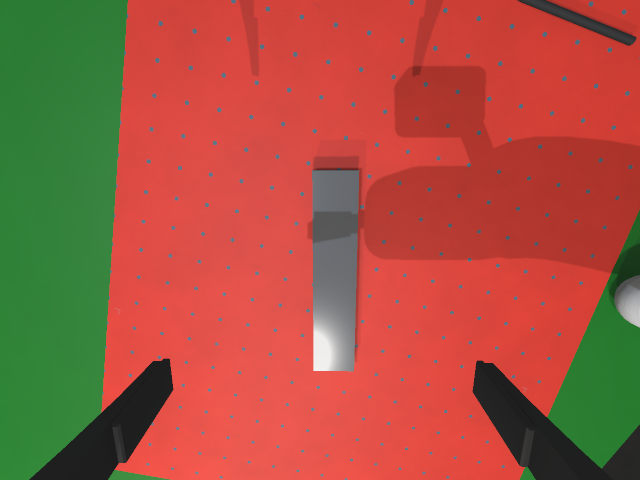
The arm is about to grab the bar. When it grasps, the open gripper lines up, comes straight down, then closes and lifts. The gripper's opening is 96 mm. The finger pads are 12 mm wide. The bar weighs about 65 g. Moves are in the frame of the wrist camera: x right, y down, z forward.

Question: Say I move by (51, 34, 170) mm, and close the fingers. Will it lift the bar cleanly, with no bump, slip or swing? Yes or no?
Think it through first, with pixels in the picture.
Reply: Open fingertips: (324, 332) and (441, 333)
Their height above the table: 6 mm
Way in: a finger hits the bar at (322, 343).
Answer: No
